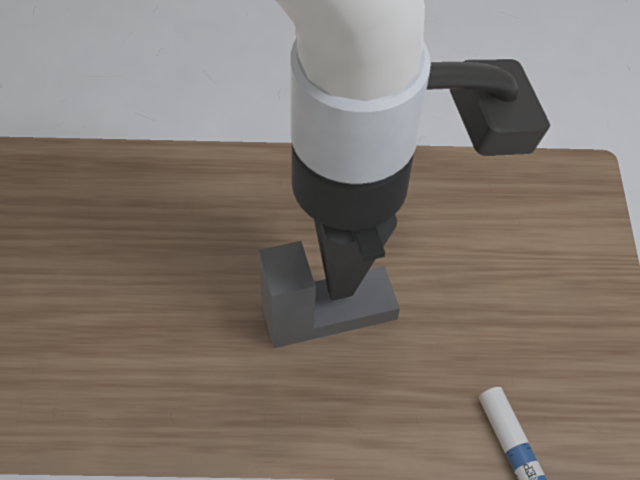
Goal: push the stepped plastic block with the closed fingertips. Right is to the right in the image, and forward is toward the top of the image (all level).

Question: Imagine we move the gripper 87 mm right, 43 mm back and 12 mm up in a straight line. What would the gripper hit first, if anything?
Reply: Nothing
